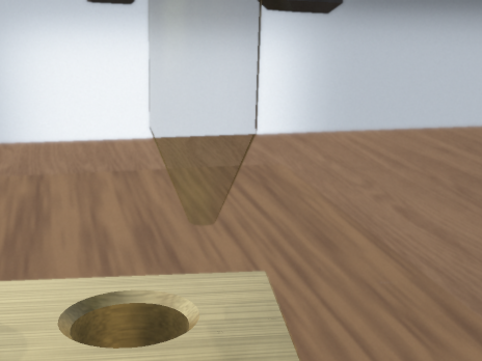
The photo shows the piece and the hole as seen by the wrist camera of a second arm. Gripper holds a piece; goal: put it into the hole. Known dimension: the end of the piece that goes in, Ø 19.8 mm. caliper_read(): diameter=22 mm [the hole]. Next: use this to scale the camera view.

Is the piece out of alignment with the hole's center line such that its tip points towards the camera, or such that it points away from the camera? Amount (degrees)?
towards, 1.2°
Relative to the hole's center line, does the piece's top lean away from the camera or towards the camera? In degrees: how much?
away, 1.2°
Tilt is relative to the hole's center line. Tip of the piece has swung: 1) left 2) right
1
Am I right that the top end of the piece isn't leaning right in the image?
No
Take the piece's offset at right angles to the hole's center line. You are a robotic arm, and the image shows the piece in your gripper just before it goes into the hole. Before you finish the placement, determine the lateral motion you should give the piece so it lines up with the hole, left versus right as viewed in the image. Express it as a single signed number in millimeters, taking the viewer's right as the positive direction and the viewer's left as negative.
-14.1 mm
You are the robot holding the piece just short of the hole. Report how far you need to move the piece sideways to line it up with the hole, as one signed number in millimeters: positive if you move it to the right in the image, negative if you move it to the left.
-14.1 mm
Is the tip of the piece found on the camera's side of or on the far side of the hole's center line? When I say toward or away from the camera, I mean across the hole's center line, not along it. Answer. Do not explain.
far side
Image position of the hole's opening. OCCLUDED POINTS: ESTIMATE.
[129, 316]
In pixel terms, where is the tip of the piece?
[202, 221]
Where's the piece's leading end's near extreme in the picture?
[202, 225]
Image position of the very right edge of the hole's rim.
[188, 313]
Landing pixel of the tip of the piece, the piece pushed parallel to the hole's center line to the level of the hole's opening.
[203, 299]
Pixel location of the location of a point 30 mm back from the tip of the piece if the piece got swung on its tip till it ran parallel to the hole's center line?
[199, 61]
